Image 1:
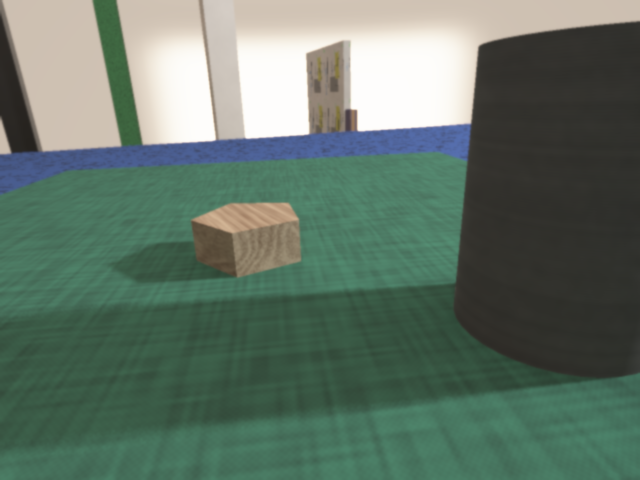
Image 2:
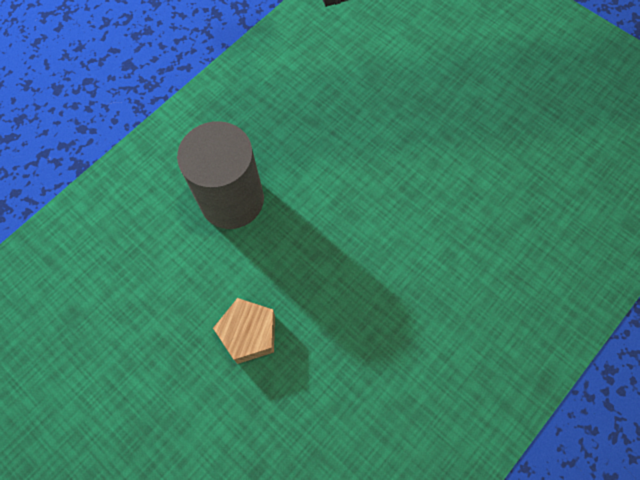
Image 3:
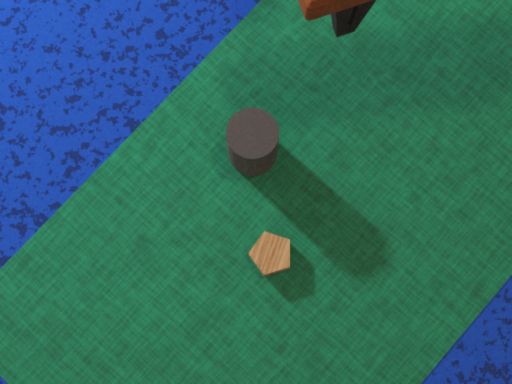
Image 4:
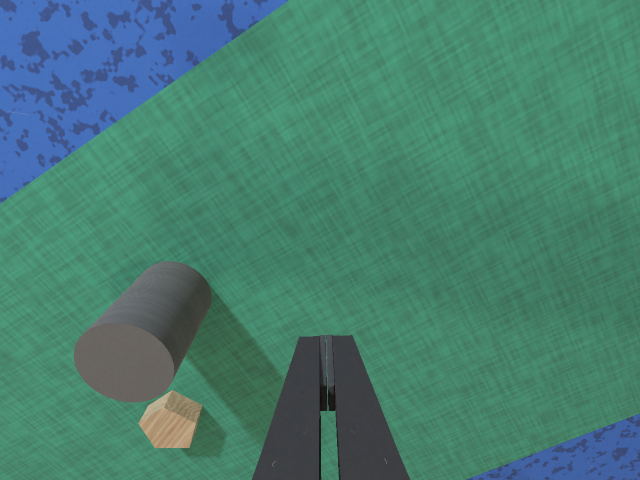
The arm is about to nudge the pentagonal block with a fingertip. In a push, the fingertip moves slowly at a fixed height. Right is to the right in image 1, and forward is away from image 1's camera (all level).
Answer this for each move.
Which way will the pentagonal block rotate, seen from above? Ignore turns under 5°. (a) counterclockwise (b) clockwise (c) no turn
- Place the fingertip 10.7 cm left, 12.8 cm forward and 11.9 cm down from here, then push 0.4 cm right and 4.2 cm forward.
c
